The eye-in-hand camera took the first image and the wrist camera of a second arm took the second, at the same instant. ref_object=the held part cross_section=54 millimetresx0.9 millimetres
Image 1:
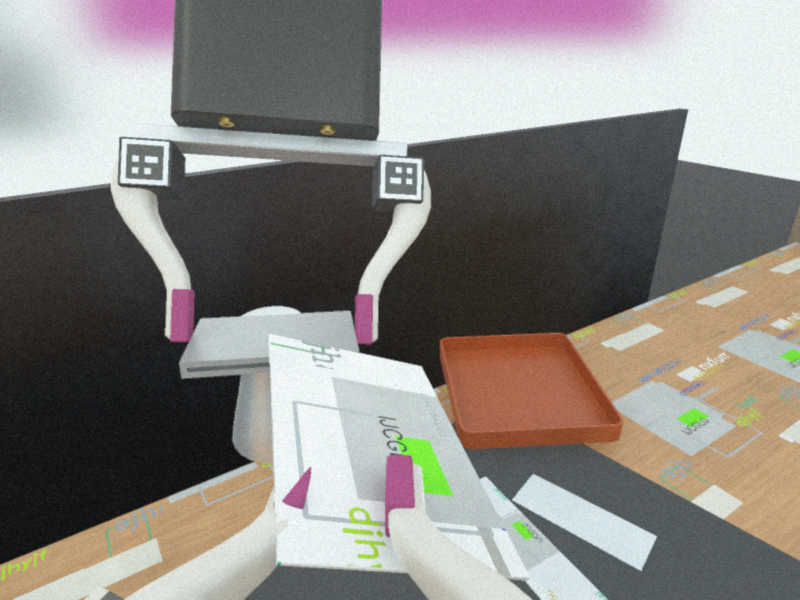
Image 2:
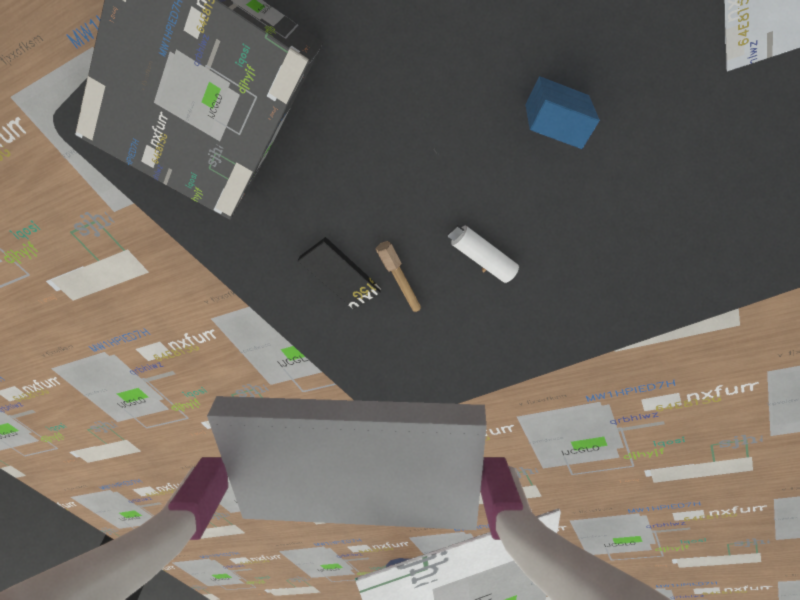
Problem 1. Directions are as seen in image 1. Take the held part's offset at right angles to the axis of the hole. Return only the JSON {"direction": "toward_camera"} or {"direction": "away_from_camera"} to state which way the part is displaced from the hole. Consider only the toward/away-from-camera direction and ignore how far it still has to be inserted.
{"direction": "toward_camera"}
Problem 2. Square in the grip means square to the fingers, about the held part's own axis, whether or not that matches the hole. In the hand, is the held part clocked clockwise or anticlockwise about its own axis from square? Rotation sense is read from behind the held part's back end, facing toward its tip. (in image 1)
clockwise
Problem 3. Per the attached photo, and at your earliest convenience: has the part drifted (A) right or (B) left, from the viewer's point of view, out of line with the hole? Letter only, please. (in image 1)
A
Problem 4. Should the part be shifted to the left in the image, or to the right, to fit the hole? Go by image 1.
It should be shifted to the left.
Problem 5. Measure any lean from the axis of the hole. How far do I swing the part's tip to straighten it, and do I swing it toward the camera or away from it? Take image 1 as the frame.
4°, away from the camera
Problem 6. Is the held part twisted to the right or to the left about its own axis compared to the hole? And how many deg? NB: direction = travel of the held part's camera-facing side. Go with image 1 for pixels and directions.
20 degrees right
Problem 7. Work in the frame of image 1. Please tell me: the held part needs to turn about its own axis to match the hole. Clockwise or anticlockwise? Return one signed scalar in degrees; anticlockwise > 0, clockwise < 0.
20
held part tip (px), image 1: [348, 352]
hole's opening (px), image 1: [272, 364]
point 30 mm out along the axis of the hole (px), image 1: [266, 412]
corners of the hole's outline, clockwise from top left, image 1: [189, 367], [351, 356], [351, 361], [189, 372]
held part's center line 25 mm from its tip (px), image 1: [361, 394]
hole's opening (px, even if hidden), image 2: [359, 513]
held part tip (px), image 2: [460, 543]
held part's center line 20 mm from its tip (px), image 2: [463, 578]
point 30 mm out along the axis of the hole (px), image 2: [366, 574]
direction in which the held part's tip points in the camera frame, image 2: [-0.10, -0.77, -0.64]
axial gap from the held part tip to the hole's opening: 3.5 mm
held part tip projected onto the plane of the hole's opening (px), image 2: [461, 535]
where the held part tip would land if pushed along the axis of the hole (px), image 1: [348, 347]
